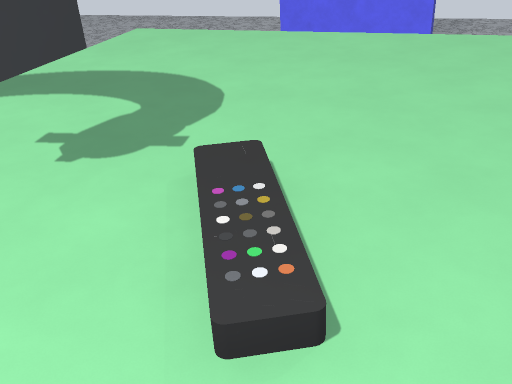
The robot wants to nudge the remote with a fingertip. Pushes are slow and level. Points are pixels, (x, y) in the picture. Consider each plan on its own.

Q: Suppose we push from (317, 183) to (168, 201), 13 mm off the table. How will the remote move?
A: It slides, and turns counterclockwise by about 40° (seen from above).

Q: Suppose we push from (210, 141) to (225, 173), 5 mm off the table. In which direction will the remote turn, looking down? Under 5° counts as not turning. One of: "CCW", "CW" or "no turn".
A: no turn

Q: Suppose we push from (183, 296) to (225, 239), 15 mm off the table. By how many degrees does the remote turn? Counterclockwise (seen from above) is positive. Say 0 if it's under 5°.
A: 12
